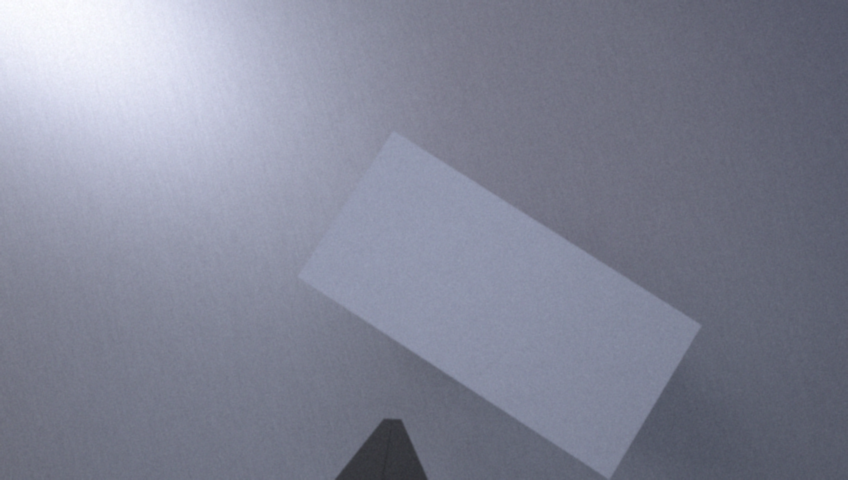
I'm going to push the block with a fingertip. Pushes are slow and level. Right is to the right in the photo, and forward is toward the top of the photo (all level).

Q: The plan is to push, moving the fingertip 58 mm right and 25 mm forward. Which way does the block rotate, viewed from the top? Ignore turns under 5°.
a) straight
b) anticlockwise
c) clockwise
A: b

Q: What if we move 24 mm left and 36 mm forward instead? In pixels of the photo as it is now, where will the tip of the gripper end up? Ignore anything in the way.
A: (330, 331)

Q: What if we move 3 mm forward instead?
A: (392, 419)
